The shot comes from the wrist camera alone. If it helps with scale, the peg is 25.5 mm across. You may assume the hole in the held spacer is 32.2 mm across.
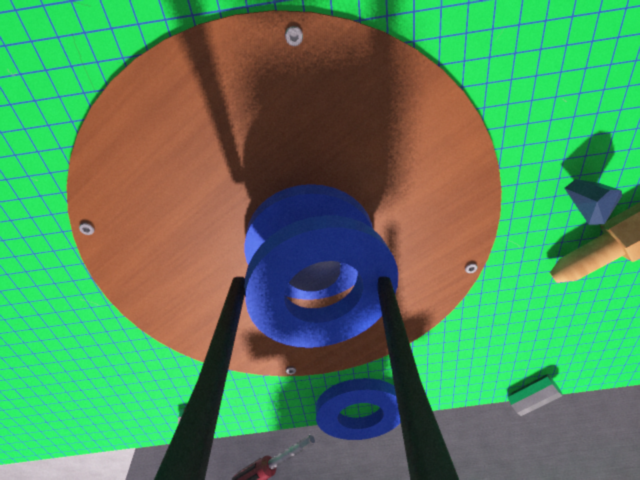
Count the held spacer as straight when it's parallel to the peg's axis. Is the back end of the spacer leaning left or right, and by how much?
Right, 8°

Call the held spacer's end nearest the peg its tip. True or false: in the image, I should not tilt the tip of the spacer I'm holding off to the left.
True

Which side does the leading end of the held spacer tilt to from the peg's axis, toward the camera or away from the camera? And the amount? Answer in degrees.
Away, 1°

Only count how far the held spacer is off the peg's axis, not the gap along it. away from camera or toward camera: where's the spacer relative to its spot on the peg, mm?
toward camera, 3.6 mm

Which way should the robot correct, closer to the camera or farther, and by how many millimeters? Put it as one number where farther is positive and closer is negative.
+3.6 mm
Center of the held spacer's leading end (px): (320, 279)
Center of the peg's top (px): (312, 270)
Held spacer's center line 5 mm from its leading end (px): (322, 287)
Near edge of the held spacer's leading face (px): (315, 216)
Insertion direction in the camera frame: [-0.05, -0.57, 0.82]
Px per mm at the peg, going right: 2.3
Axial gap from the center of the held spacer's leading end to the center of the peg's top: 1.06 cm
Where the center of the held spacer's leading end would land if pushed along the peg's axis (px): (318, 263)
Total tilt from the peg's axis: 8°
